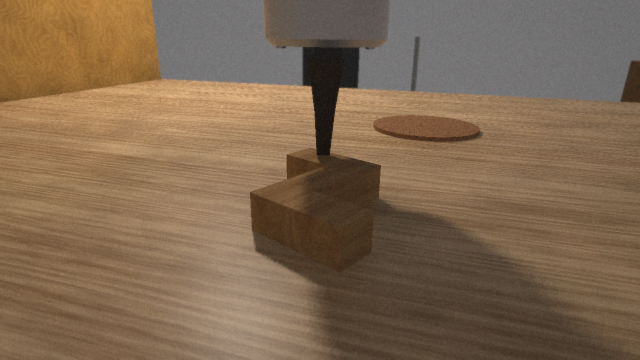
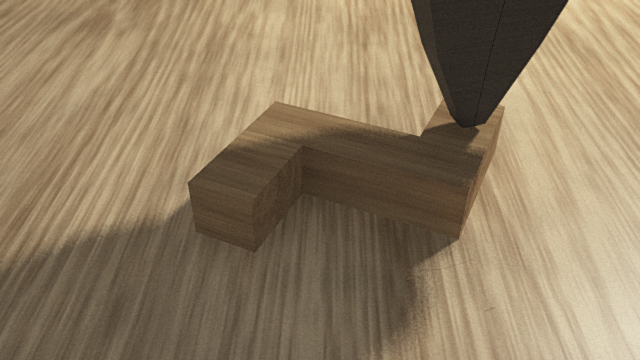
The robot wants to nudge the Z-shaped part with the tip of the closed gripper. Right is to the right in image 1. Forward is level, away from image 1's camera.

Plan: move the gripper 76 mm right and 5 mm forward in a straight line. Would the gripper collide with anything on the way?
No.
